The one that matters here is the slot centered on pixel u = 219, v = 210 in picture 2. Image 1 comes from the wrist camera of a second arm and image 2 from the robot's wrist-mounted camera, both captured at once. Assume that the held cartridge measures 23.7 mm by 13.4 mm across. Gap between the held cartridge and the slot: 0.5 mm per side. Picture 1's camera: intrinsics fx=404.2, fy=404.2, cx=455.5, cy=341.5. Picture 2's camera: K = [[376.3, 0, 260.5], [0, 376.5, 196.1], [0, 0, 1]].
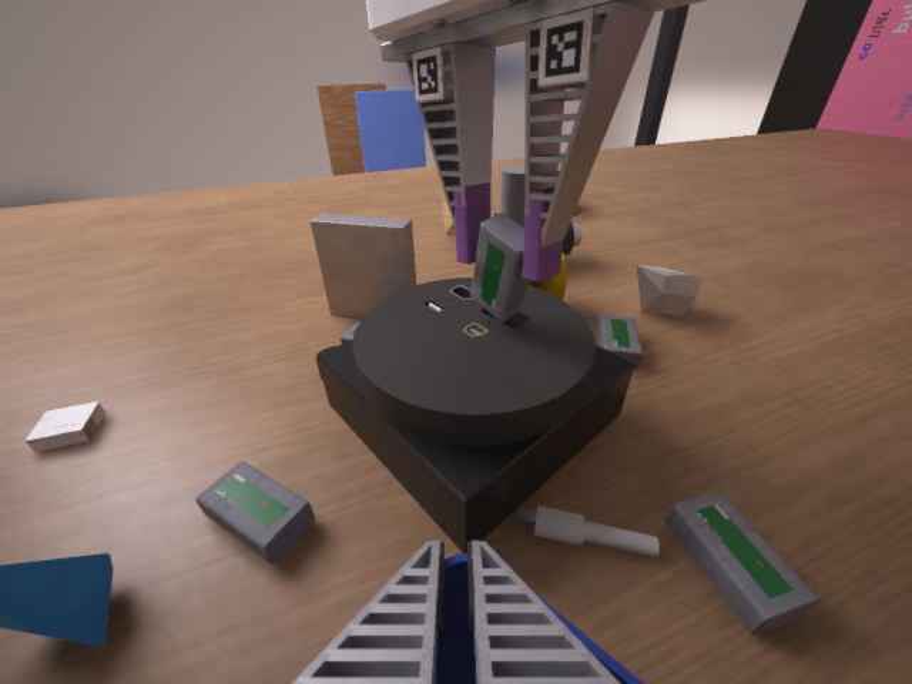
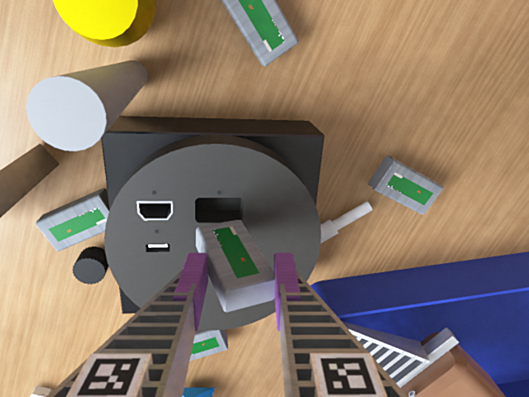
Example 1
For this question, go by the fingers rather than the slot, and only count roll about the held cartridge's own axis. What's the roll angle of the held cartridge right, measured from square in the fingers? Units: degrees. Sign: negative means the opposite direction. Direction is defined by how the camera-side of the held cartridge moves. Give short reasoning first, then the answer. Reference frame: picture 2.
Across its tip, its midline runs from (196, 236) to (239, 229)
Square in the fingers, that would run from (196, 238) to (239, 227)
So it's rolled about 6° right
So: 6
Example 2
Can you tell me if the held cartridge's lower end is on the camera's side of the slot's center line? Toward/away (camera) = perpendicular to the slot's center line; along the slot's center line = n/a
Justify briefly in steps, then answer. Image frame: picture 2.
Picture 2: tip at (218, 233), slot at (219, 210)
Picture 1: tip at (494, 303), slot at (505, 314)
Let g be the gap along the axis, d the offset away from picture 2's camera, and s the offset to the right in picture 2
s ≈ -0.9 mm
In picture 2 it looks 11.4 mm out along the axis: 0.44 g + 0.9 d = 11.4
In picture 1 it looks 5.1 mm out along the axis: 0.86 g - 0.41 d - 0.32 s = 5.1
Solving: g = 9.4 mm, d = 8.1 mm
So: No
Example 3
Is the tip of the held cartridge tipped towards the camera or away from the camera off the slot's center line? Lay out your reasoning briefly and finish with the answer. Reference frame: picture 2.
Tip at (218, 233)
30 mm back along its center line: (239, 272)
If it were straight, that would be at (220, 267)
The difference has a component of 9.4 px away from the camera
At about 1.91 px/mm, that's 9.4 / 1.91 = 4.9 mm
Its tail end leans asin(4.9 / 30) = 9° that way, so its tip points towards the camera
So: Towards
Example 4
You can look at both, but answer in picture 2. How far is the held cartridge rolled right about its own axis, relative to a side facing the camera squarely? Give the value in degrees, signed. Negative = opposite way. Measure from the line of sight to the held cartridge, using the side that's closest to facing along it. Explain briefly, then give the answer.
Across its tip, its midline runs from (196, 236) to (239, 229)
Square to the camera, that would run from (198, 243) to (238, 222)
So it's rolled about 24° right
So: 24
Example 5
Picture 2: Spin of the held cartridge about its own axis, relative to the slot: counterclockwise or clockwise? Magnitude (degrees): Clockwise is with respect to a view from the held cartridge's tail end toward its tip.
0°
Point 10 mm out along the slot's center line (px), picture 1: (506, 297)
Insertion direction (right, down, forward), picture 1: [0.01, 0.82, 0.57]
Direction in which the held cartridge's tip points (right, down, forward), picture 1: [-0.07, 0.59, 0.80]
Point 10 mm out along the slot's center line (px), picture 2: (219, 219)
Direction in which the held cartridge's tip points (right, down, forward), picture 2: [-0.40, -0.52, 0.76]
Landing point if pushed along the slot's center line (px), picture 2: (218, 224)
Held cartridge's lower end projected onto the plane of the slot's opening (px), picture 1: (494, 319)
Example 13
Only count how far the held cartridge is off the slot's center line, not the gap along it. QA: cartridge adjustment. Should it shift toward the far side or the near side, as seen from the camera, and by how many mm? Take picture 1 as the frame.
Far side, 5.7 mm
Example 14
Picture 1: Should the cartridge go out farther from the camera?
Yes
